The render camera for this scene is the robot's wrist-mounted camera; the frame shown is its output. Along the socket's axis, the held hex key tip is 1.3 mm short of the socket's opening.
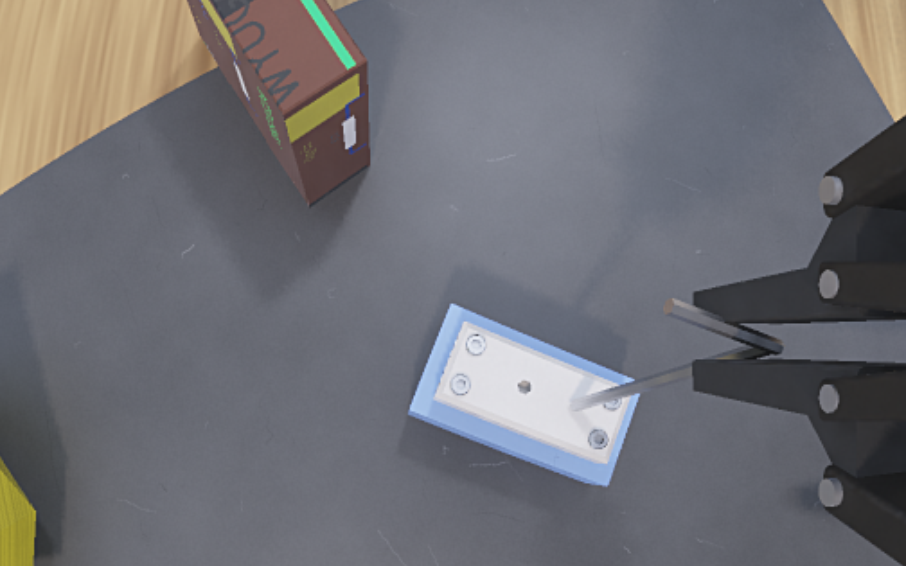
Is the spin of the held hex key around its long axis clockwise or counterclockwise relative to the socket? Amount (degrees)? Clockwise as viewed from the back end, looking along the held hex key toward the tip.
Unclear from this view: probably between 20° clockwise and 15° counterclockwise. A closer look or another angle would help.
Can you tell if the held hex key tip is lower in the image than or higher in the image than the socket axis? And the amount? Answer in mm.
Lower, 4.8 mm
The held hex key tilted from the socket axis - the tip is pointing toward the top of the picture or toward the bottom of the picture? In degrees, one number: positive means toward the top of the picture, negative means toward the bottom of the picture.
-7
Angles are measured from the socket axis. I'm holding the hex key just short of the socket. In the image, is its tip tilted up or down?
Down
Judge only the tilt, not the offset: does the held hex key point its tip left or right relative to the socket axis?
Left
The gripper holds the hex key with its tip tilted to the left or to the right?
The tip is tilted to the left.
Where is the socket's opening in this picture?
x=524, y=387
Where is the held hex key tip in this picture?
x=574, y=405
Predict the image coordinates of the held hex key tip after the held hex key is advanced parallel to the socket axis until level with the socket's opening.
x=573, y=406
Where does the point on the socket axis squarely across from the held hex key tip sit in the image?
x=525, y=386
